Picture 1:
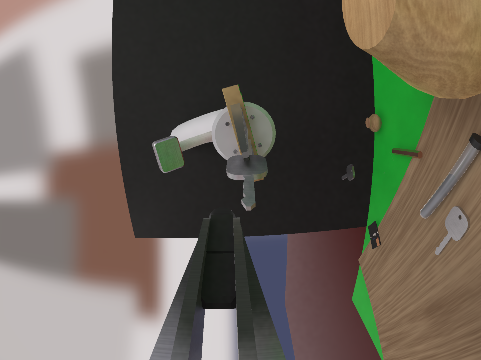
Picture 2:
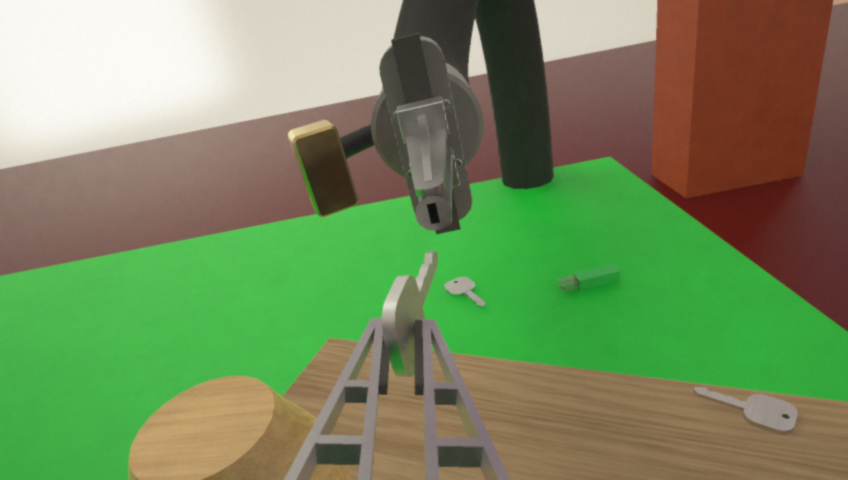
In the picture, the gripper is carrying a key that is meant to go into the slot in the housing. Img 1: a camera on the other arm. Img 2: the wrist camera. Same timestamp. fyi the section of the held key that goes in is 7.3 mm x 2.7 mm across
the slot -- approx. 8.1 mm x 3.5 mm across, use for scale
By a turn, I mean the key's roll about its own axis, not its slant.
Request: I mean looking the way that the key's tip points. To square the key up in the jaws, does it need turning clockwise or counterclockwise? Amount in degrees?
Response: 13.7 degrees clockwise

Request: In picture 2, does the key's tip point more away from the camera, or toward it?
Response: away

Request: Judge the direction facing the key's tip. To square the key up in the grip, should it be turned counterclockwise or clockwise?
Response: counterclockwise
